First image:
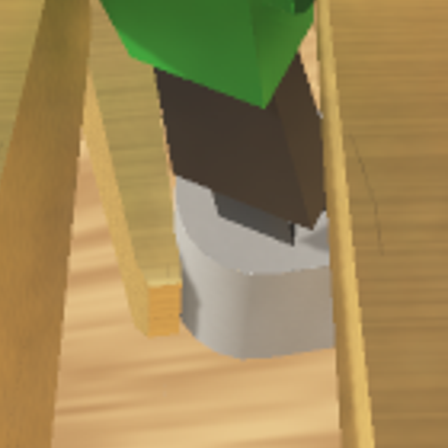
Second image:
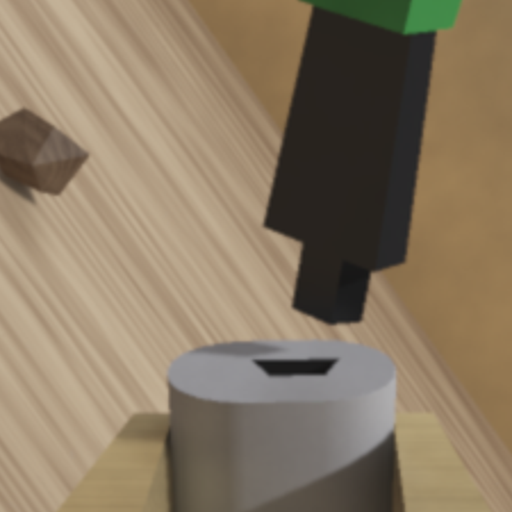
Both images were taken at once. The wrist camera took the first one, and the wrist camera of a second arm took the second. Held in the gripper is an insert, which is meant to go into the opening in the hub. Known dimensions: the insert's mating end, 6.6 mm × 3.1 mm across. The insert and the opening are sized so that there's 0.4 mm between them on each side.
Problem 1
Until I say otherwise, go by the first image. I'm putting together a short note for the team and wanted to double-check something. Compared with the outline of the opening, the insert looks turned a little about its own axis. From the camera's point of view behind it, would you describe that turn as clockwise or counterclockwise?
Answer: Clockwise

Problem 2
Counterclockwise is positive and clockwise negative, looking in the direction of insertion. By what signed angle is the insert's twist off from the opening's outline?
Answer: -38°

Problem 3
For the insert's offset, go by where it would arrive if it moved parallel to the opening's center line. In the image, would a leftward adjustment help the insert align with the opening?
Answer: No

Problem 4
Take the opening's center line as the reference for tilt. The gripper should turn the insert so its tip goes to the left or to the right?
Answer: So the tip goes to the left.

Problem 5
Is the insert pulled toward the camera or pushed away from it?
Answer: pulled

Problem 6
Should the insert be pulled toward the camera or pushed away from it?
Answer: pushed

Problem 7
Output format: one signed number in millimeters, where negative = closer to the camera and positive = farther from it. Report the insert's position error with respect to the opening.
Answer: -3.9
